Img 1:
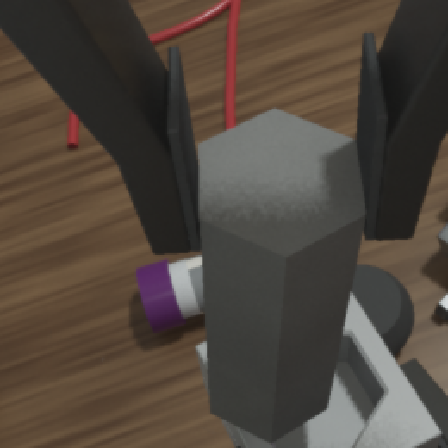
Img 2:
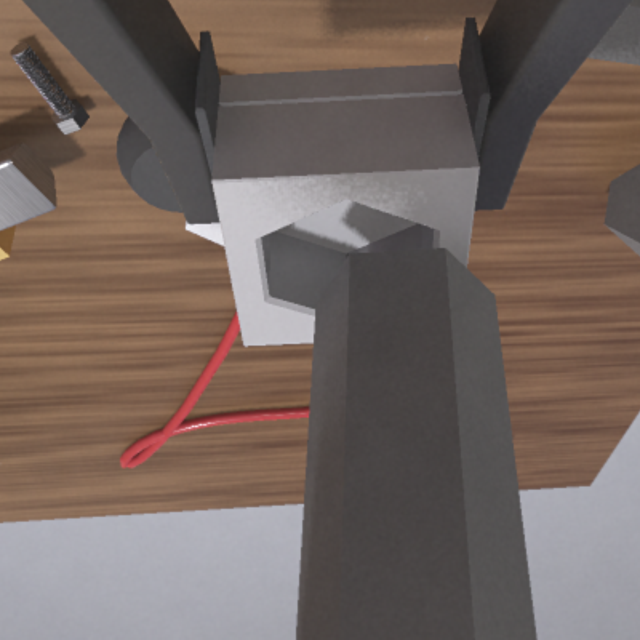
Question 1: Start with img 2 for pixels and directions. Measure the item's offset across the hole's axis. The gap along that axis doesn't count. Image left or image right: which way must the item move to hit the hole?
Image left

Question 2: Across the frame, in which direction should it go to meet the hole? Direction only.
left

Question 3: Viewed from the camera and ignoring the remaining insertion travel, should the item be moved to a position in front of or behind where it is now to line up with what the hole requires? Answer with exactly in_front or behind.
in_front

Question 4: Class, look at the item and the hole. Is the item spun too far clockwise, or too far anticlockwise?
clockwise

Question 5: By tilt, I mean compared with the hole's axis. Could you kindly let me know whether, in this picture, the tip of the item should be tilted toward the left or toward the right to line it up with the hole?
The tip should be tilted toward the left.

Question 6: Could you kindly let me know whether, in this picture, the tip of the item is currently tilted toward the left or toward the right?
The tip is tilted toward the right.

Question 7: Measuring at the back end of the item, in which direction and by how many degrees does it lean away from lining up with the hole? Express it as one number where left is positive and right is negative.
+4°
